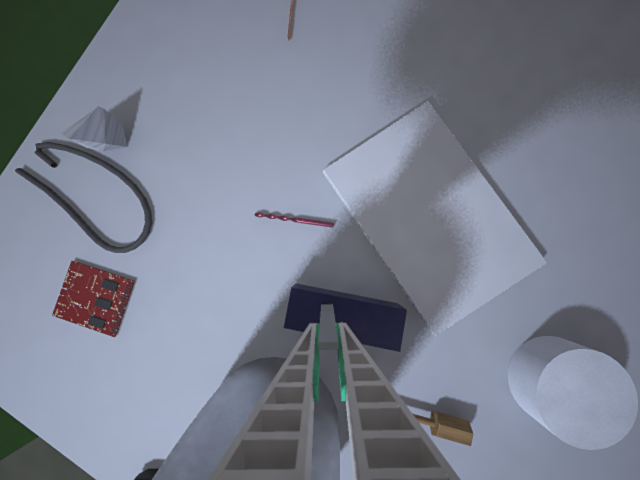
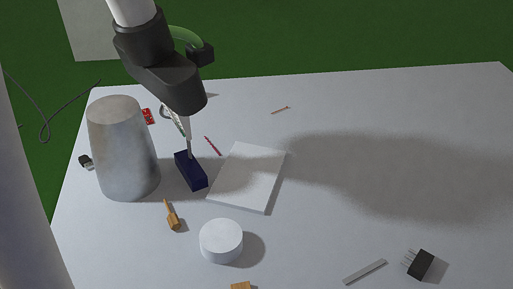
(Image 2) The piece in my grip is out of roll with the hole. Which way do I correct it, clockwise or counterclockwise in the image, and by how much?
Clockwise, by 12°.
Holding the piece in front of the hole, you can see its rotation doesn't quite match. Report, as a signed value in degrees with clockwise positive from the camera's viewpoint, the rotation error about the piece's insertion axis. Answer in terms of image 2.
-12 degrees
